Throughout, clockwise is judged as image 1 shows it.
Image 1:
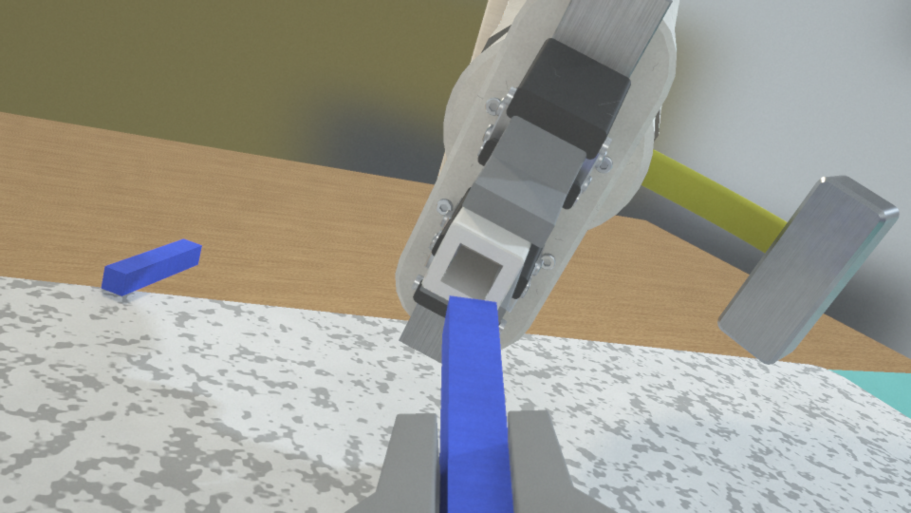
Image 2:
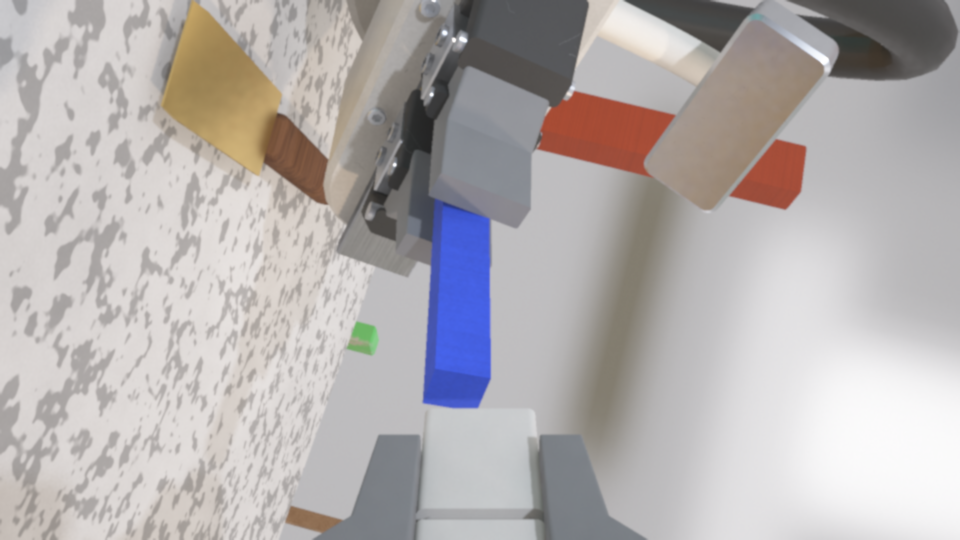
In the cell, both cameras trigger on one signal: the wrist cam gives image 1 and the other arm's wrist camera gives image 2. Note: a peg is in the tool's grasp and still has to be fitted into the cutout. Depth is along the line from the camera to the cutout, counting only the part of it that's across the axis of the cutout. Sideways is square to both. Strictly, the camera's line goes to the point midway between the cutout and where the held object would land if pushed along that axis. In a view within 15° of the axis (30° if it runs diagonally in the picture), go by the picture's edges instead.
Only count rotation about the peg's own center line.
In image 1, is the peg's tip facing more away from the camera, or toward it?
Away

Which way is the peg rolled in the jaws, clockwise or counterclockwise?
Clockwise
